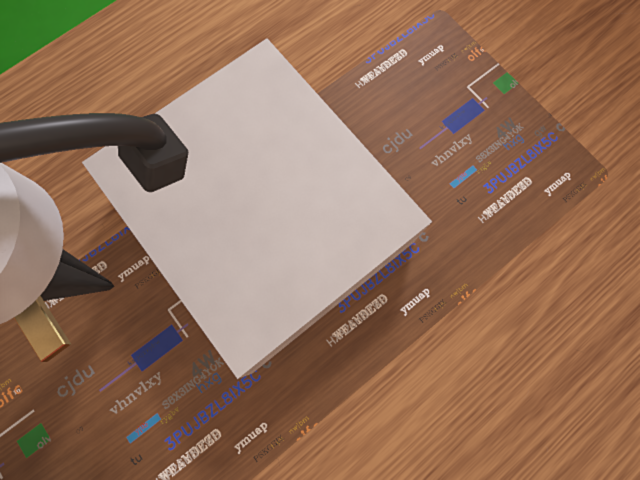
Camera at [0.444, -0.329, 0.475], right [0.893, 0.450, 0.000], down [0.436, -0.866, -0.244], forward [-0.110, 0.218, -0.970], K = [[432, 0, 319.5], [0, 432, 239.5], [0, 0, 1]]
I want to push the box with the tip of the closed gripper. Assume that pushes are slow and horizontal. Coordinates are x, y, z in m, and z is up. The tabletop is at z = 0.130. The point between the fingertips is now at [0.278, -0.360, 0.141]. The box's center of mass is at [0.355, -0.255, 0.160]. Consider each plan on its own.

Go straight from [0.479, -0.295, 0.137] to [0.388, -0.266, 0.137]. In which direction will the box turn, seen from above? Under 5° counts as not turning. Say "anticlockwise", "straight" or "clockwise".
straight

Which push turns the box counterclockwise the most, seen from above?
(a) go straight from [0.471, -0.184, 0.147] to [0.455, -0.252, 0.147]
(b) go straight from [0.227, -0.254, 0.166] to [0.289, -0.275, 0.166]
(b)

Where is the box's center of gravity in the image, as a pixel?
[259, 205]

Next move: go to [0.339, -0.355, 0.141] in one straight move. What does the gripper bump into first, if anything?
Nothing

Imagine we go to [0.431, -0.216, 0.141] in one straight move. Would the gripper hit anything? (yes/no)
yes

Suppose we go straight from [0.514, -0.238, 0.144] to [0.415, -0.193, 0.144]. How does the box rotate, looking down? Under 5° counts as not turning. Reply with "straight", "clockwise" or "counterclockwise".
counterclockwise

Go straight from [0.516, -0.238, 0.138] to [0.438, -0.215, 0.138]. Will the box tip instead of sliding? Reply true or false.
false

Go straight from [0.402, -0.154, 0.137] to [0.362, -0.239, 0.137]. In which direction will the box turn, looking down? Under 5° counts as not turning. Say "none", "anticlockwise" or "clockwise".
none

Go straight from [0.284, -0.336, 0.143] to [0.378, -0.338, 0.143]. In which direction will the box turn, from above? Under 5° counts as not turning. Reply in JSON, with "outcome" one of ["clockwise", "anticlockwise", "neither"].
{"outcome": "anticlockwise"}

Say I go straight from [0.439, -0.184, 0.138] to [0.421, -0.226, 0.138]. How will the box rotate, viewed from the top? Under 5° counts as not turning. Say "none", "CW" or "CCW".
CW
